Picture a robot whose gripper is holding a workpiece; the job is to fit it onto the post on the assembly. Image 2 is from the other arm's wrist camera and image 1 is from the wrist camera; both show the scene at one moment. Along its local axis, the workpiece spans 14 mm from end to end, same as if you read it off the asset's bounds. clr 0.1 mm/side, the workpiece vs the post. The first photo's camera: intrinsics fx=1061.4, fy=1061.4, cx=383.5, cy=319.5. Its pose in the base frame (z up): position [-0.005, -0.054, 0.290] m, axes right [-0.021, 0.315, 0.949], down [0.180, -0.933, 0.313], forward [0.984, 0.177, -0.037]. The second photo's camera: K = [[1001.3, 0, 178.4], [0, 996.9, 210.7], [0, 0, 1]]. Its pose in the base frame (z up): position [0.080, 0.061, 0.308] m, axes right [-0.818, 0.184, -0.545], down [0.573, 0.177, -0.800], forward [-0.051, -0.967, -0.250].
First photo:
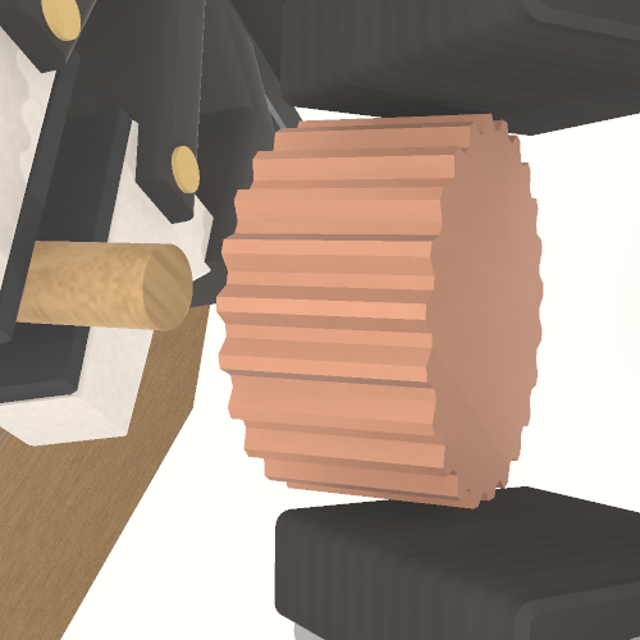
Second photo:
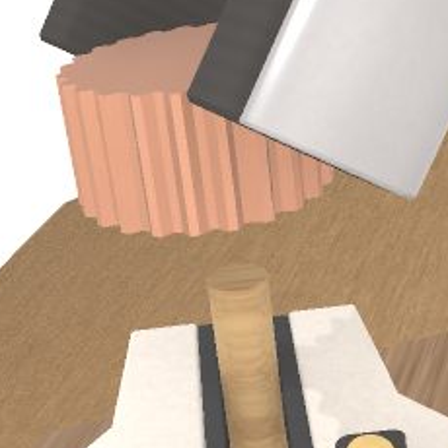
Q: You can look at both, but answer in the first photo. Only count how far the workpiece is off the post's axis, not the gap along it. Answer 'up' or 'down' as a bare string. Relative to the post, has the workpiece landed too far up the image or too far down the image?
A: down

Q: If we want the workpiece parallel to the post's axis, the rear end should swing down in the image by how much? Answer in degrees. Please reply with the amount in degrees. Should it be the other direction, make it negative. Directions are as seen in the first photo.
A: 0.4

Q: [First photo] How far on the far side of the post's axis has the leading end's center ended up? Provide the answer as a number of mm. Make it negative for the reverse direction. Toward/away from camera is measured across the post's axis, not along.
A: 2

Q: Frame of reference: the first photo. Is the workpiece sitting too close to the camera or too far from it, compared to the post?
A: Too far
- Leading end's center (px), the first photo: (313, 305)
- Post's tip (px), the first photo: (168, 287)
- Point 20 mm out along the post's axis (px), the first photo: (414, 297)
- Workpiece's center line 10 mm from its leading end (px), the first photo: (442, 310)
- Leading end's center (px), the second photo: (205, 182)
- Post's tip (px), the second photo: (236, 276)
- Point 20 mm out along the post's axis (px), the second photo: (214, 101)
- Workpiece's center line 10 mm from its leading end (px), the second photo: (193, 91)
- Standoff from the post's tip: 11 mm
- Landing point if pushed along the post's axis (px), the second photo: (218, 279)
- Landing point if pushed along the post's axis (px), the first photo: (181, 299)

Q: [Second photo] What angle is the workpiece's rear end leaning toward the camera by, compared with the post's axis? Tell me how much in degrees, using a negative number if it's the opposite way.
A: 0.4
